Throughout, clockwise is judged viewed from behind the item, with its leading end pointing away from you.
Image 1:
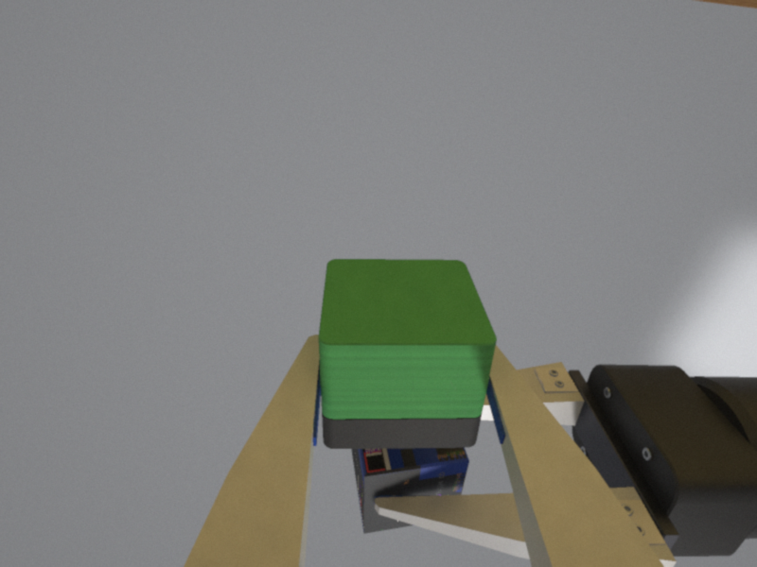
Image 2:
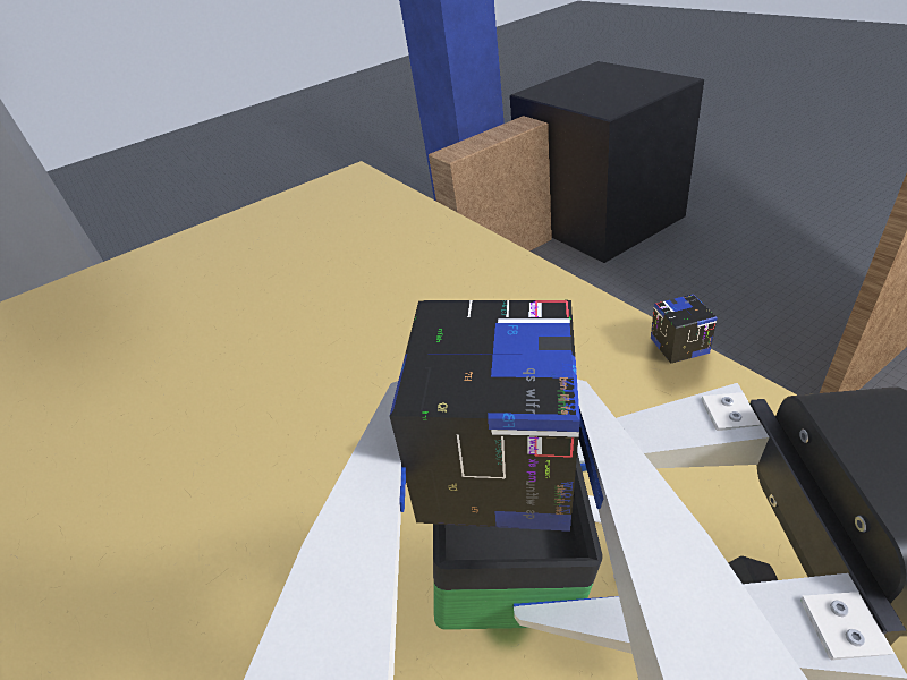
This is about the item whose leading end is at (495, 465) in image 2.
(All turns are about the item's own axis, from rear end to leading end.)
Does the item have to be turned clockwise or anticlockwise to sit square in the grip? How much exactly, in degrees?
Anticlockwise, 7.9 degrees

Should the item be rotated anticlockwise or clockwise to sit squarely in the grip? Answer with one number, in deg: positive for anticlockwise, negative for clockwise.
7.9
